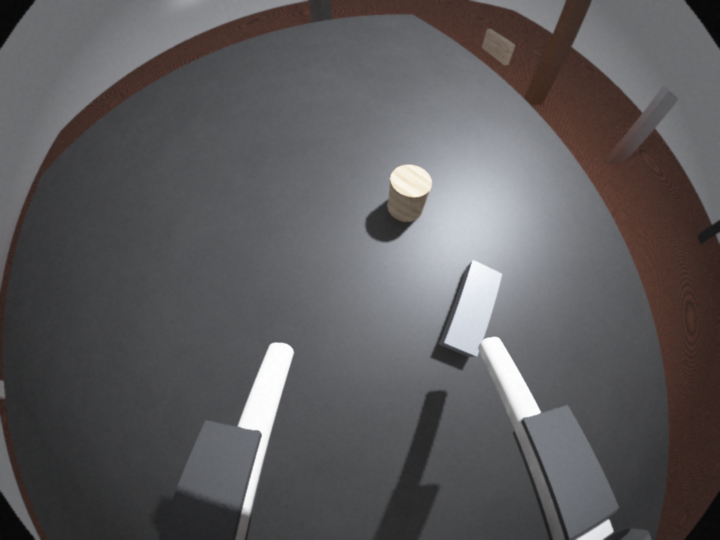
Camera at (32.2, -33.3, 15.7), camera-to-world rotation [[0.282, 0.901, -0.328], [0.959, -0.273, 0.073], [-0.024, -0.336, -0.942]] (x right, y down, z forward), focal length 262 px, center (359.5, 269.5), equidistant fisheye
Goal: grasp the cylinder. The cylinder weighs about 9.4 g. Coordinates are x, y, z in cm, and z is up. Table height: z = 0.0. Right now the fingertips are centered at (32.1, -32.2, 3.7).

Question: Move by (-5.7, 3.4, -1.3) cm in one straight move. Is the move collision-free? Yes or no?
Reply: Yes

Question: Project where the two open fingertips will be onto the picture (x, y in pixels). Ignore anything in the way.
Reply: (335, 236) and (480, 236)
